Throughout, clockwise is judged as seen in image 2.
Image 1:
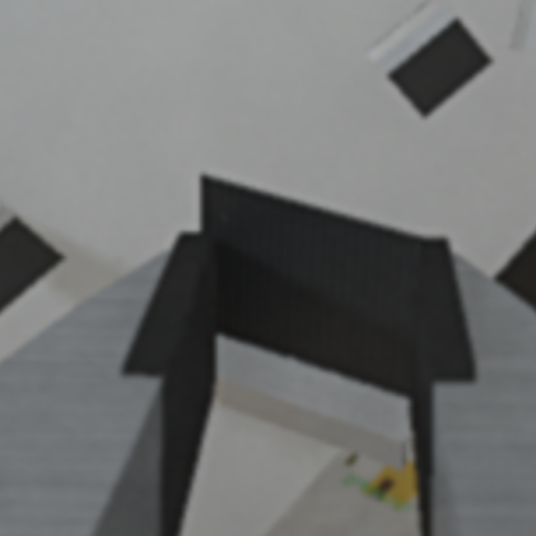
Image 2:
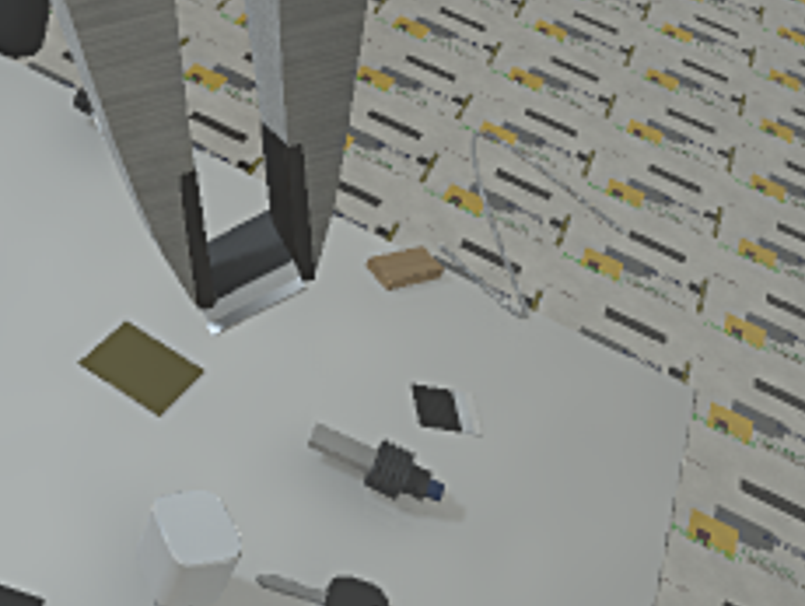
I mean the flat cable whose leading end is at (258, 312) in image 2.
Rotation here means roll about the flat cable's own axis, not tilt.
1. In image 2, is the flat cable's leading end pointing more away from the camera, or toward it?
Toward

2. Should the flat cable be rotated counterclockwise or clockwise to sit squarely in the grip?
Clockwise
